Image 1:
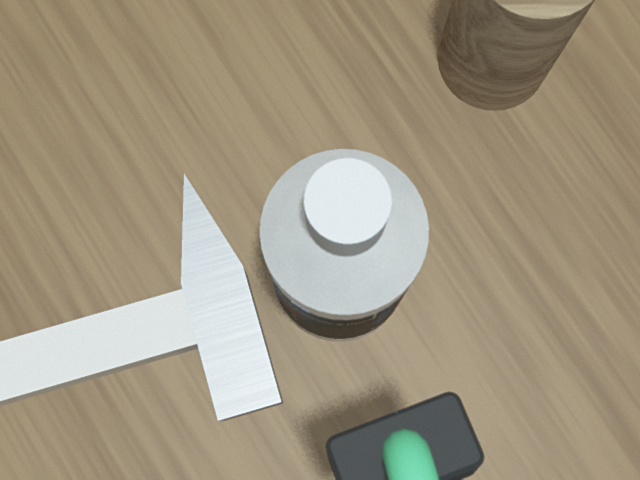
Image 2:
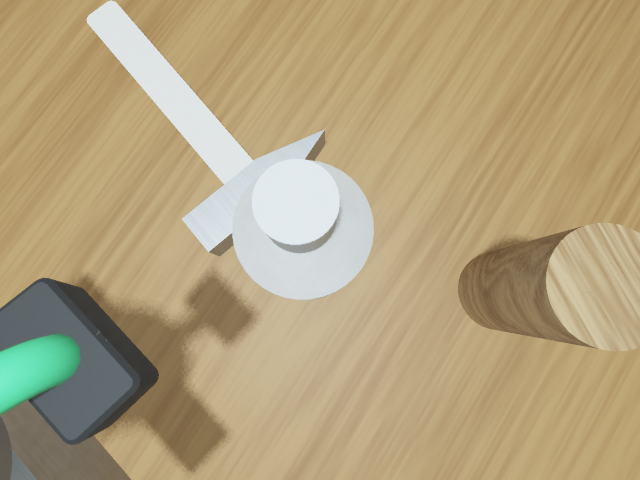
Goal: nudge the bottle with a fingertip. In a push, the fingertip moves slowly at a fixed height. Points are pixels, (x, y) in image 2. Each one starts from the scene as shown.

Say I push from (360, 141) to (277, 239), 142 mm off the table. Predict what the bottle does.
It starts to tip over.

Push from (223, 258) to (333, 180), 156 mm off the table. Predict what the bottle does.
It starts to tip over.
